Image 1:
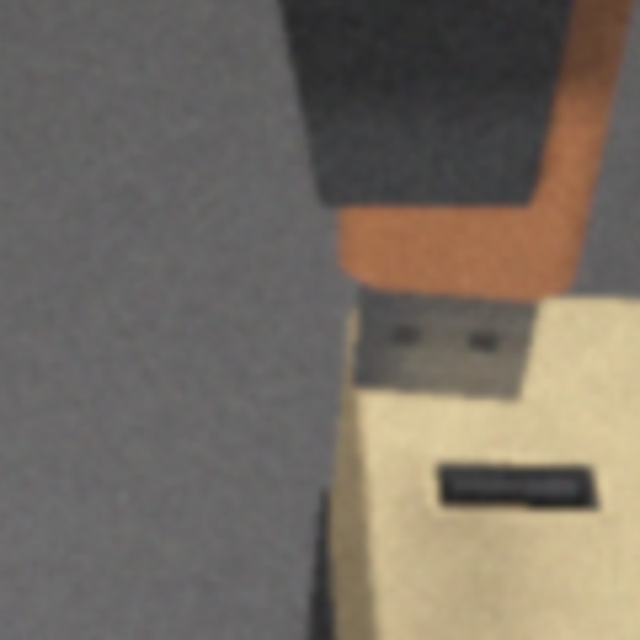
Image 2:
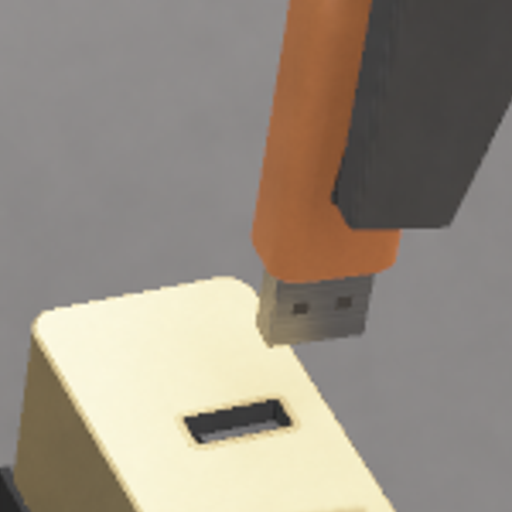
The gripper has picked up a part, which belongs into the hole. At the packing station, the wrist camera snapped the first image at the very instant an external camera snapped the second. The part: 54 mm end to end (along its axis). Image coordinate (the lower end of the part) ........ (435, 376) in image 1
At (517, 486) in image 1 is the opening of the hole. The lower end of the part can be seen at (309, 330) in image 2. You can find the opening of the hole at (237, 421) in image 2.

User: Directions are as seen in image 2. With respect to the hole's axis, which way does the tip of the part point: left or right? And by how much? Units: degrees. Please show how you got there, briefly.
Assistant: Tip at (309, 330)
30 mm back along its center line: (344, 128)
If it were straight, that would be at (344, 128)
The difference has a component of 0.0 px right
At about 8.99 px/mm, that's 0.0 / 8.99 = 0.0 mm
Its top leans asin(0.0 / 30) = 0° that way
=> 0°
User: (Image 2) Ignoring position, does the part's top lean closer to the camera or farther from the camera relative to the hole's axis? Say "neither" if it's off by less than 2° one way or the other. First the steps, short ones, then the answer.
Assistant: If it were straight, the part would be seen about 50° from end-on
It's seen about 50° from end-on
Its top leans 50 - 50 = 0°
=> neither
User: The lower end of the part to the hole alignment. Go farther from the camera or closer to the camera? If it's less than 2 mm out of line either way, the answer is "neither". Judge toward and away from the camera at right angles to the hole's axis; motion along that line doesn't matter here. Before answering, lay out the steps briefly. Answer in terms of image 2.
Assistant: Image 2: tip at (309, 330), hole at (237, 421)
Image 1: tip at (435, 376), hole at (517, 486)
Let g be the gap along the axis, d the offset away from image 2's camera, and s the offset to the right in image 2
s ≈ 6.3 mm
In image 2 it looks 11.7 mm out along the axis: 0.75 g + 0.66 d = 11.7
In image 1 it looks 6.5 mm out along the axis: 0.7 g - 0.69 d + 0.19 s = 6.5
Solving: g = 11.8 mm, d = 4.3 mm
=> Closer
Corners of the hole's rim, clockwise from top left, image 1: (433, 461), (593, 465), (602, 512), (439, 509)
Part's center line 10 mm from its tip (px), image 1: (452, 270)
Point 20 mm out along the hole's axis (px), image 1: (559, 289)
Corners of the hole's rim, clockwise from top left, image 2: (180, 417), (277, 398), (295, 425), (197, 445)
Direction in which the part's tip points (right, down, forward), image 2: [-0.10, 0.76, 0.64]
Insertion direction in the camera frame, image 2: [-0.10, 0.76, 0.64]
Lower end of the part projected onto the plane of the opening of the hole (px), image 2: (295, 406)
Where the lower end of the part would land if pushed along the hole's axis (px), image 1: (418, 490)
